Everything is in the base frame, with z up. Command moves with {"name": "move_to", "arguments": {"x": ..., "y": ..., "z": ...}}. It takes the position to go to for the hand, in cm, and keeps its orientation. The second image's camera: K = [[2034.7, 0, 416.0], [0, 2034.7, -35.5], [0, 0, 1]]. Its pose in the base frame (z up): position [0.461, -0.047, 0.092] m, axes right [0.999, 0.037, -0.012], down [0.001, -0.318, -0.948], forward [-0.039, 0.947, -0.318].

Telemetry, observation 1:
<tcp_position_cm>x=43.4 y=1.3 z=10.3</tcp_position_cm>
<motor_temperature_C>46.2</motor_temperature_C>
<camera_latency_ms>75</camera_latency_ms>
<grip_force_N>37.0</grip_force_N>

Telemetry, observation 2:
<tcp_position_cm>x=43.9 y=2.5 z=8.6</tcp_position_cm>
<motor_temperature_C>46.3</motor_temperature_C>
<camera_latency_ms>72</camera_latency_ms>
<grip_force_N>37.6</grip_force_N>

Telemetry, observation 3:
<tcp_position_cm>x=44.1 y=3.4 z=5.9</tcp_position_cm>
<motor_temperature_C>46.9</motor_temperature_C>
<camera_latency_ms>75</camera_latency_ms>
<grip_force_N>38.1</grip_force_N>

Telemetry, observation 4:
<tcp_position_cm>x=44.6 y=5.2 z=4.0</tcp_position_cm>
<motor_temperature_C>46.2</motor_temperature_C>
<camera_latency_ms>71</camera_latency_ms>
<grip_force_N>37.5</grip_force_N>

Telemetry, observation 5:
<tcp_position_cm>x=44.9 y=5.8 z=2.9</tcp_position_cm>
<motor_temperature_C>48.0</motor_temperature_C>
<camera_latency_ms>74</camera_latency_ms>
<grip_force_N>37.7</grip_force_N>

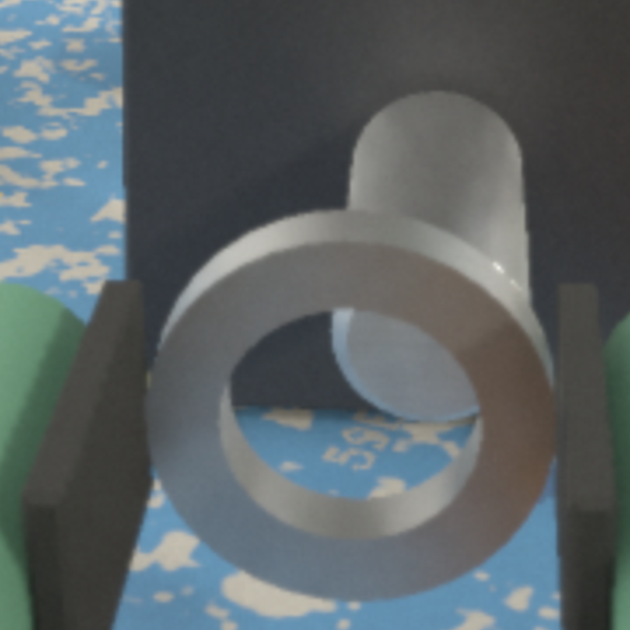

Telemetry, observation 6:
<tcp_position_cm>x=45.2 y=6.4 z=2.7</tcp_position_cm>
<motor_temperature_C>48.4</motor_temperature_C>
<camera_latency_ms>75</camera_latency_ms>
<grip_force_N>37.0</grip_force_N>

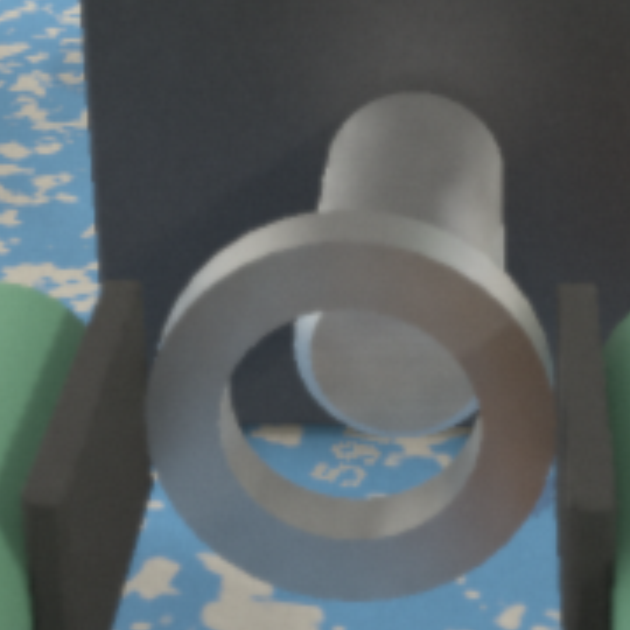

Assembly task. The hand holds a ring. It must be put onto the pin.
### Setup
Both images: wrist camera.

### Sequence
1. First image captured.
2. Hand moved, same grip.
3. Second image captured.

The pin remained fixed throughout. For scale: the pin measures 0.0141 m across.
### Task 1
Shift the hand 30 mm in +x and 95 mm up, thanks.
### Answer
{"name": "move_to", "arguments": {"x": 48.2, "y": 6.4, "z": 12.2}}

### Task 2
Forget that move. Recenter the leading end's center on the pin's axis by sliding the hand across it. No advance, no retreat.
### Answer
{"name": "move_to", "arguments": {"x": 45.4, "y": 6.4, "z": 2.6}}

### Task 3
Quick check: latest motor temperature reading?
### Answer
48.4 C

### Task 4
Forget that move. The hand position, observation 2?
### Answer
x=43.9 y=2.5 z=8.6
